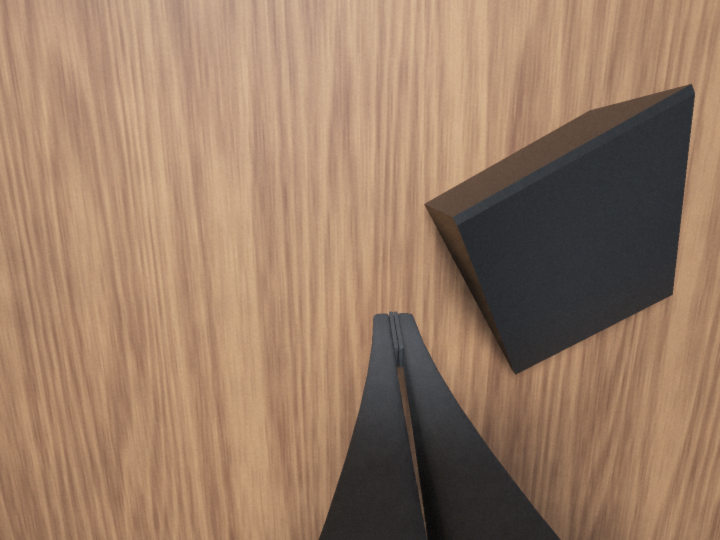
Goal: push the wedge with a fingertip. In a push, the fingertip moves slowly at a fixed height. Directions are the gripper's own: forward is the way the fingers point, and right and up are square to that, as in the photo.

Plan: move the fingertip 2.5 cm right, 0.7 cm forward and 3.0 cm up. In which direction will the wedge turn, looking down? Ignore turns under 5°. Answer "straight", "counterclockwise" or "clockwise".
clockwise

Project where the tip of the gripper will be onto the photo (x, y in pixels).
(491, 205)

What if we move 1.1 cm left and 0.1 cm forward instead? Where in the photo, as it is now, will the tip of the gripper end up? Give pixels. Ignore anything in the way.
(353, 318)
